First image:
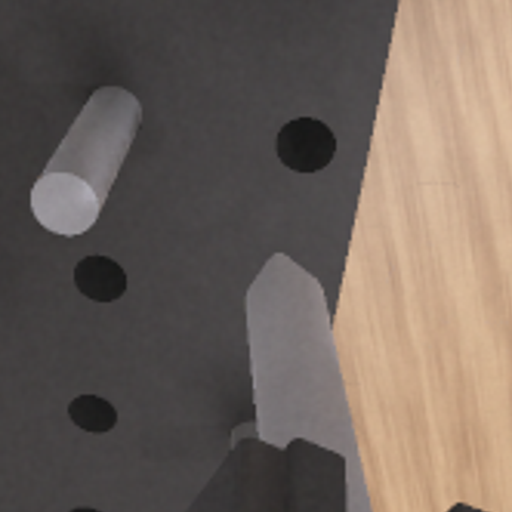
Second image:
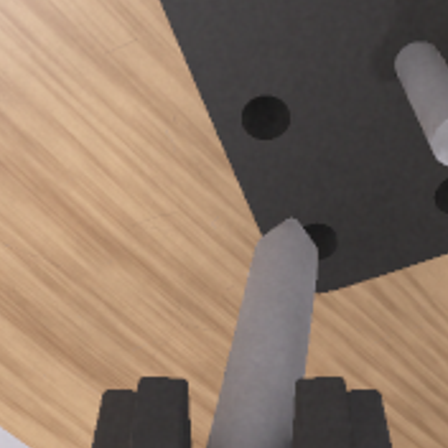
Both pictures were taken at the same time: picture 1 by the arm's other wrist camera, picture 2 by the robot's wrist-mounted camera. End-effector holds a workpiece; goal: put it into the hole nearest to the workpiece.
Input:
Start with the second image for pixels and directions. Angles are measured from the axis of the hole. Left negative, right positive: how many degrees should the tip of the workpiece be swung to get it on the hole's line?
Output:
-8°
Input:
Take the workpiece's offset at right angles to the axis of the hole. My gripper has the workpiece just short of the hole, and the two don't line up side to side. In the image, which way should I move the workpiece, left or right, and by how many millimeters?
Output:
Left, 3.3 mm
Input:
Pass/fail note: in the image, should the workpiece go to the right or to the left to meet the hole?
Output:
To the left
